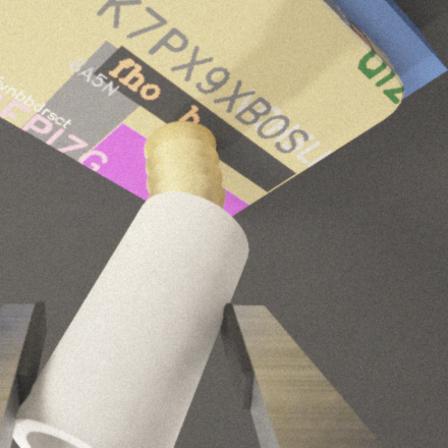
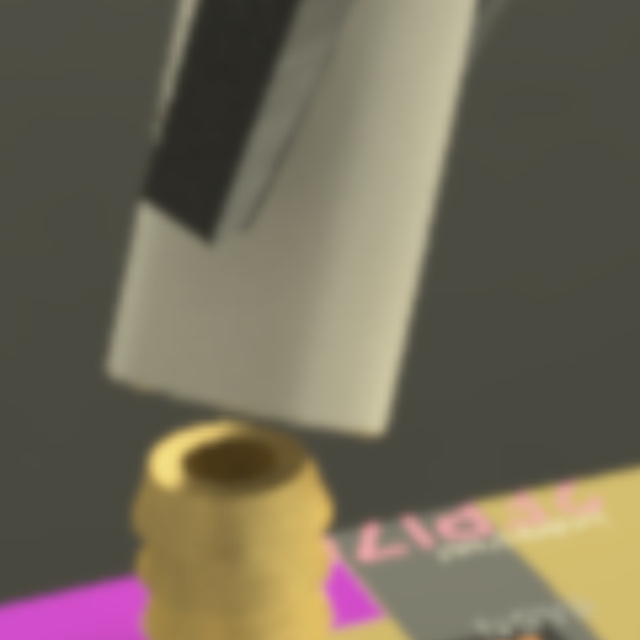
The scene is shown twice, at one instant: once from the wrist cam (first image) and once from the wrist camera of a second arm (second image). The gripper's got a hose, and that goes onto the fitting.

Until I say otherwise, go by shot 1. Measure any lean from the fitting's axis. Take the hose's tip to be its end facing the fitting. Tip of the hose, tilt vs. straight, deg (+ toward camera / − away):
-7°
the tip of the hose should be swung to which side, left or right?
left
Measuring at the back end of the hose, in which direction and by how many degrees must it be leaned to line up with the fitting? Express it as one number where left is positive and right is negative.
-26°
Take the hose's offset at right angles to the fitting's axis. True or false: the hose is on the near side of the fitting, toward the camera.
True
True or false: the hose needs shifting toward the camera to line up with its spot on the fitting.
False
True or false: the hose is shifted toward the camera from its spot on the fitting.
True
